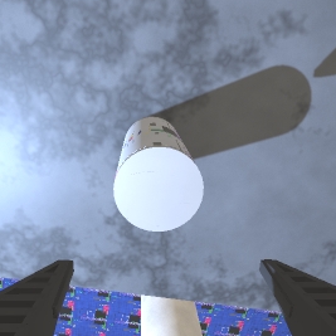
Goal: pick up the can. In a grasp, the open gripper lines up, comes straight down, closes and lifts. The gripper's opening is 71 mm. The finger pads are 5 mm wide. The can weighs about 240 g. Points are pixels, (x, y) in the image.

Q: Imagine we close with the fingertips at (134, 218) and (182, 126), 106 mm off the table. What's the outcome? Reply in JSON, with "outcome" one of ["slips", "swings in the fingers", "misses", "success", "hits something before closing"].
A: {"outcome": "success"}
